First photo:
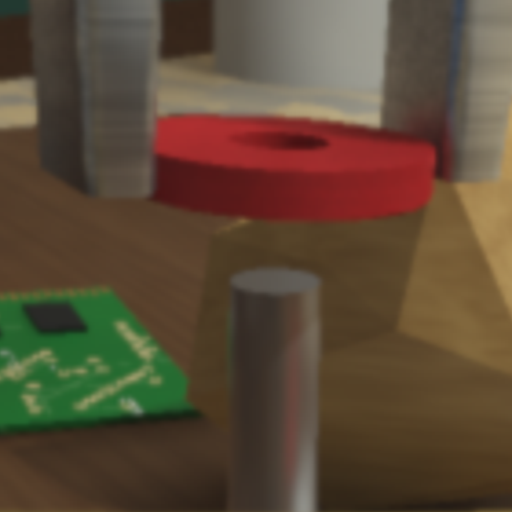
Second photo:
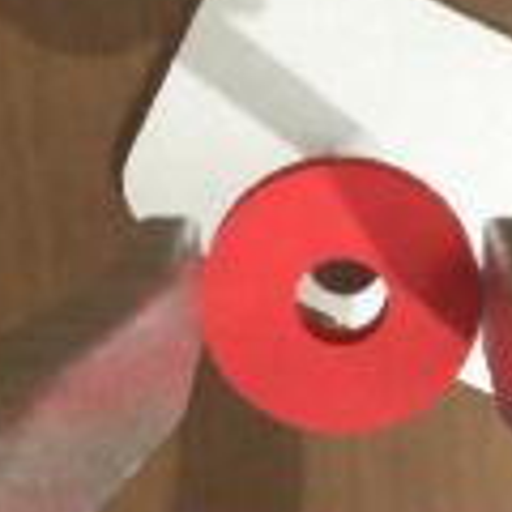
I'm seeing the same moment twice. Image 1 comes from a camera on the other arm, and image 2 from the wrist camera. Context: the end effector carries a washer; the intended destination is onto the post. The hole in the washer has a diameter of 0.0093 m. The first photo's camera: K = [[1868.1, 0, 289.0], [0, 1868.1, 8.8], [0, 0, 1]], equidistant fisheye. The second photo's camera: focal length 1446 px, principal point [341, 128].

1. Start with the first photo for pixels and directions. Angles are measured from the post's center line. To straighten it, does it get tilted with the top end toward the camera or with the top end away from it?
Top toward
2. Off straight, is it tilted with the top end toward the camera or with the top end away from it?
Top away
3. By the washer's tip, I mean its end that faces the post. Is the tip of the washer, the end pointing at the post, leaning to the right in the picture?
No
